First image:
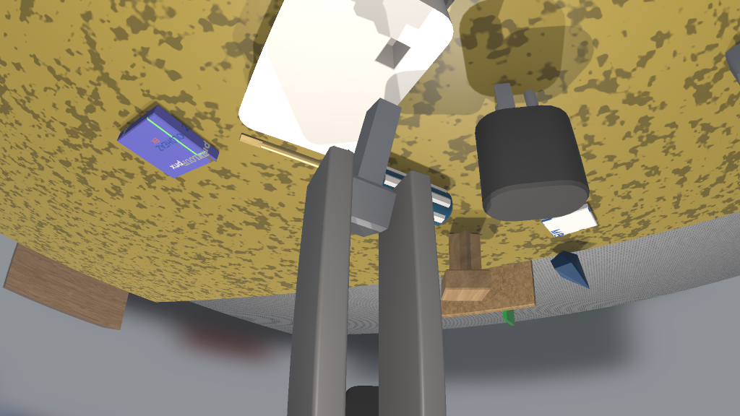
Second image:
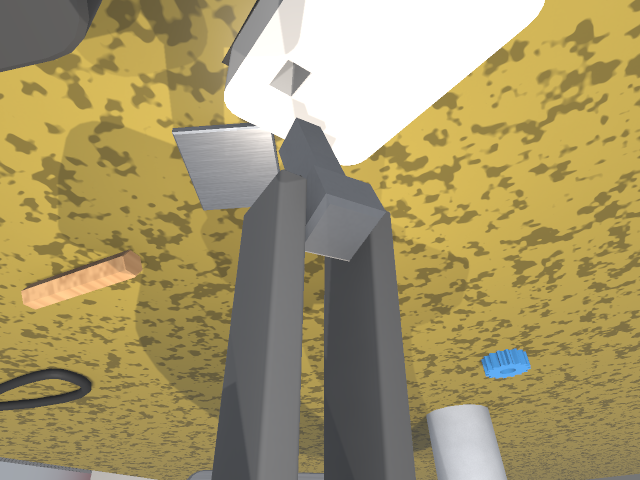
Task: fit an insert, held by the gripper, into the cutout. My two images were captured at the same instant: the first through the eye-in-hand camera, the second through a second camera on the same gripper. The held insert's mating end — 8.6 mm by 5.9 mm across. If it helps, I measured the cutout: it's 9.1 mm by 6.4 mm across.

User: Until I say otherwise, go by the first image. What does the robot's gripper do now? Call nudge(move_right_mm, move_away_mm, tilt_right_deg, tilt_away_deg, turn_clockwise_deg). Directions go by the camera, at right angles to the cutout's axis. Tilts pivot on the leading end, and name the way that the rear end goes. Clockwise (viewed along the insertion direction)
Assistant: nudge(3.1, -2.4, 15, -16, 4)
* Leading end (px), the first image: (383, 109)
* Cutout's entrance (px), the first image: (392, 54)
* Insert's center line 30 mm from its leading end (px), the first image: (352, 223)
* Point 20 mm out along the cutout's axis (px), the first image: (395, 97)
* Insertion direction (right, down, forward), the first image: [0.01, -0.82, 0.57]
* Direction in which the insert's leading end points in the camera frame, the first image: [0.24, -0.93, 0.29]
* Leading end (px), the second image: (299, 139)
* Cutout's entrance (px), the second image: (289, 79)
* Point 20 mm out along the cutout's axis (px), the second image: (285, 140)
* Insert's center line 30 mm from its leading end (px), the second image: (338, 230)
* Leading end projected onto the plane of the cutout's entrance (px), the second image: (302, 71)
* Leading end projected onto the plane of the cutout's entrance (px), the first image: (382, 61)
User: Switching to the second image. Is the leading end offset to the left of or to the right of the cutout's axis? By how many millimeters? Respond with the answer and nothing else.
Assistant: Right, 2.9 mm
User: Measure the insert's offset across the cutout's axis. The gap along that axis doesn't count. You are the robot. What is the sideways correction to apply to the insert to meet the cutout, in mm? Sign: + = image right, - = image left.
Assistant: -2.9 mm
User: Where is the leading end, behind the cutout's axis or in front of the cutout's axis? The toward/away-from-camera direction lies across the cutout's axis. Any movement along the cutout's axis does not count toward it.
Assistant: In front
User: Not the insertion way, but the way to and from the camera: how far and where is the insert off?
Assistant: 2.5 mm too close to the camera
